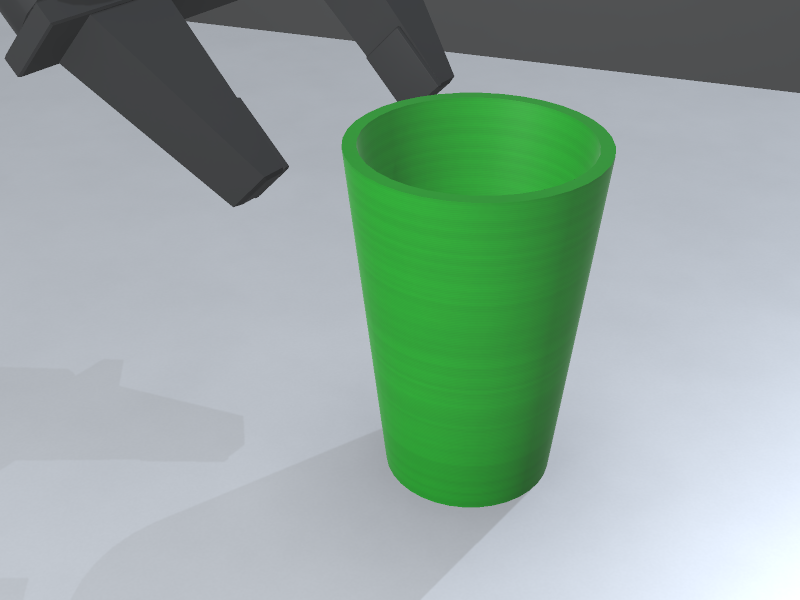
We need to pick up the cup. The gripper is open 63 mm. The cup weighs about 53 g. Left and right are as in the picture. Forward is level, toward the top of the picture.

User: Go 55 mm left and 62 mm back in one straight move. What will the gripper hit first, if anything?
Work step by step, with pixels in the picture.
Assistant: Path of the gripper's tip: (354, 138) to (85, 257)
Height above the table: 85 mm to 85 mm
Nothing is in the way.
Answer: Nothing
